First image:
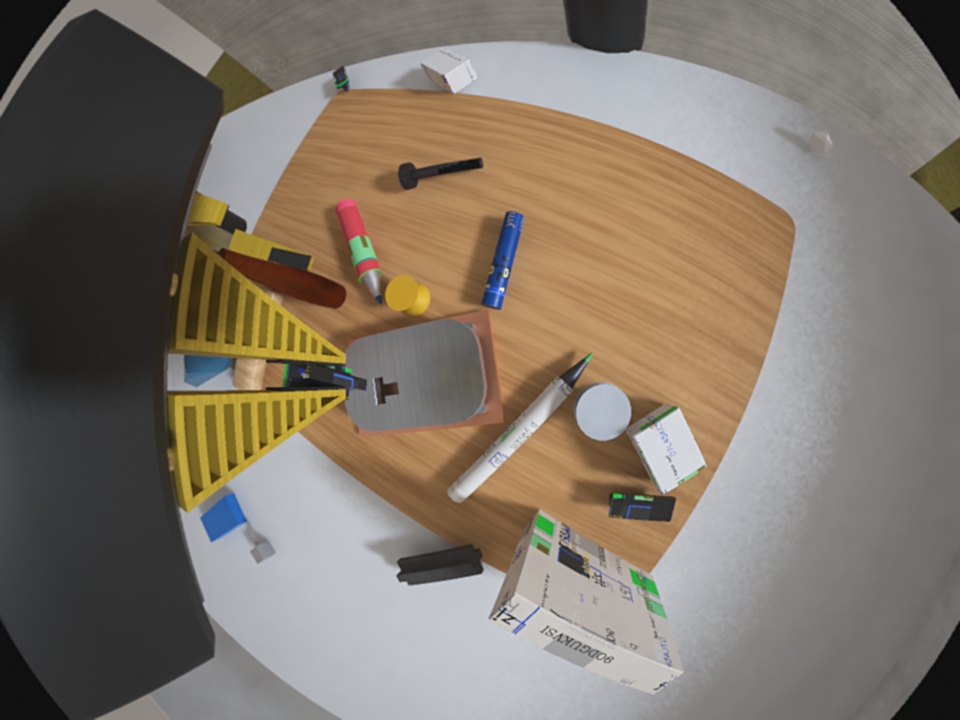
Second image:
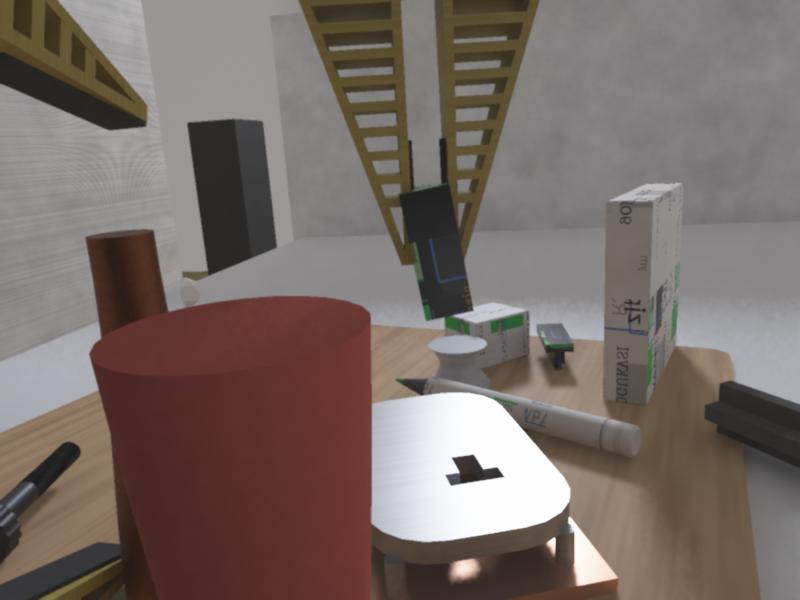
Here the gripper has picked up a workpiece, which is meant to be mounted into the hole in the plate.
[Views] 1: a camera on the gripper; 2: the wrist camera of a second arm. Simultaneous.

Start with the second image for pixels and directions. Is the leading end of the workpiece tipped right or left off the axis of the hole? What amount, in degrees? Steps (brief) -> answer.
Leading end at x=447, y=309
30 mm back along its center line: x=426, y=206
If it were straight, that would be at x=442, y=204
The difference has a component of 16.2 px left
At about 3.66 px/mm, that's 16.2 / 3.66 = 4.4 mm
Its back end leans asin(4.4 / 30) = 8° that way, so its leading end points right
Answer: Right, 8°

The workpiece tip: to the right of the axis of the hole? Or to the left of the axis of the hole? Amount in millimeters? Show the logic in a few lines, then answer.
Leading end at x=447, y=309, hole at x=470, y=468
Gap along the axis ≈ 44.7 mm
Pushed straight in, it lands at x=454, y=452
Its miss has a component of 15.2 px left
Scale that way ≈ 3.4 px/mm
Offset = 15.2 / 3.4 = 4.5 mm
Answer: Left, 4.5 mm

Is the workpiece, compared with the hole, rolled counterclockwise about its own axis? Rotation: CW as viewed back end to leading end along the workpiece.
No

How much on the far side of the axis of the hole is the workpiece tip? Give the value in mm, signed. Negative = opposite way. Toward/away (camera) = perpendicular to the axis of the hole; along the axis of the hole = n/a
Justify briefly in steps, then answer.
The second image: leading end at x=447, y=309, hole at x=470, y=468
The first image: leading end at x=354, y=385, hole at x=386, y=389
Let g be the gap along the axis, d the offset away from the second image's camera, and s the offset to the right in the second image
s ≈ -4.5 mm
In the second image it looks 43.8 mm out along the axis: 0.87 g + 0.49 d + 0.01 s = 43.8
In the first image it looks 14.0 mm out along the axis: 0.52 g - 0.84 d + 0.15 s = 14.0
Solving: g = 44.7 mm, d = 10.2 mm
Answer: 10.2
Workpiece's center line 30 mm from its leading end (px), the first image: x=306, y=373
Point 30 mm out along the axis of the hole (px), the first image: x=355, y=391
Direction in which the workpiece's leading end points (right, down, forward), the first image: [0.28, 0.20, 0.94]
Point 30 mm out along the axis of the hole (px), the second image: x=466, y=369
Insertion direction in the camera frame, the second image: [0.06, 0.97, 0.24]
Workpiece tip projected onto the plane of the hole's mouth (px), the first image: x=402, y=383
